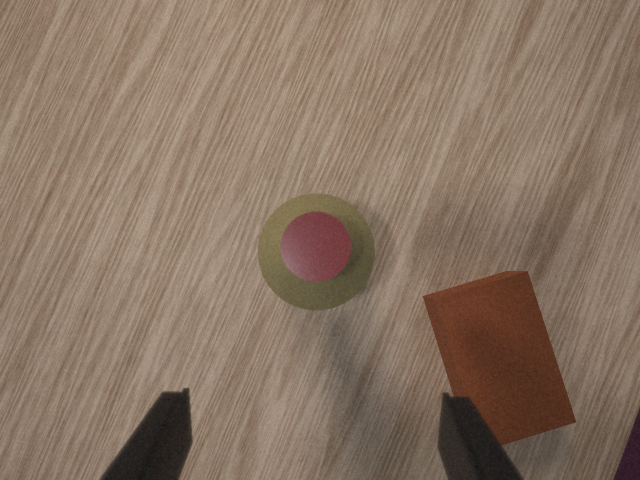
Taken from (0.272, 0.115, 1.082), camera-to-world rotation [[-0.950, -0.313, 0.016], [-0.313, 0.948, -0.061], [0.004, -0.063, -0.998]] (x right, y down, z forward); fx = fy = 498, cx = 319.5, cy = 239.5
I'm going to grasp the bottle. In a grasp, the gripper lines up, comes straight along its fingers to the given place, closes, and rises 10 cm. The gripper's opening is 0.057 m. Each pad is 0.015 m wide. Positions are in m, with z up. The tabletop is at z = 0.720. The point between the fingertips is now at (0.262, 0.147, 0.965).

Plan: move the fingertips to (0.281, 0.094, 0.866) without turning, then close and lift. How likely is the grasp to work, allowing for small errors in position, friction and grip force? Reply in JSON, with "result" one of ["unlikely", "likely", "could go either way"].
{"result": "likely"}

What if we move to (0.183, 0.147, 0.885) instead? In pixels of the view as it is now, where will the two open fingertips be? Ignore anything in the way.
(436, 420) and (583, 423)

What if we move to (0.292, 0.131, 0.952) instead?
(116, 301) and (336, 305)
